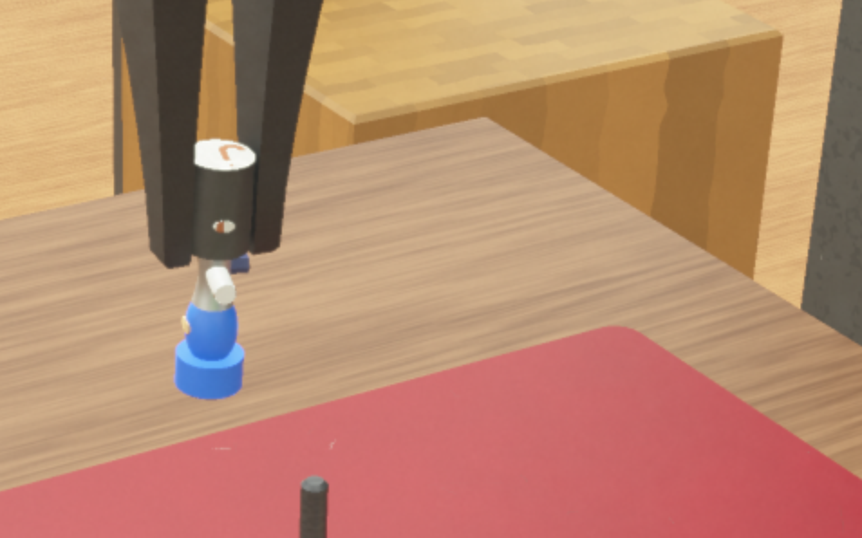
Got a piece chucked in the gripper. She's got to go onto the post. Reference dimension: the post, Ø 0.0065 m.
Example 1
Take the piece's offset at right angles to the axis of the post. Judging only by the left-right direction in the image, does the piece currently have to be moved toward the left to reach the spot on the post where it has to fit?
No

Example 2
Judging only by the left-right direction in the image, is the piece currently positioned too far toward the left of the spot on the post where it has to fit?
Yes

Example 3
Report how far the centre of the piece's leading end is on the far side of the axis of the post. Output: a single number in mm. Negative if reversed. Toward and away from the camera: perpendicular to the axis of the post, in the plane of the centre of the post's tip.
13.3

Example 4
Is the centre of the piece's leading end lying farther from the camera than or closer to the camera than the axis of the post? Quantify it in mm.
farther, 13.3 mm
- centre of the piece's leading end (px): [208, 383]
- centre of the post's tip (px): [314, 480]
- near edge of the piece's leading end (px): [207, 400]
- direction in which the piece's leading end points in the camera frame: [-0.13, 0.85, 0.51]
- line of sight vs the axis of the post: 60 deg
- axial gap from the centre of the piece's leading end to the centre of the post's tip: 17.4 mm
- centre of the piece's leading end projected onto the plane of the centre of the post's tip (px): [207, 449]
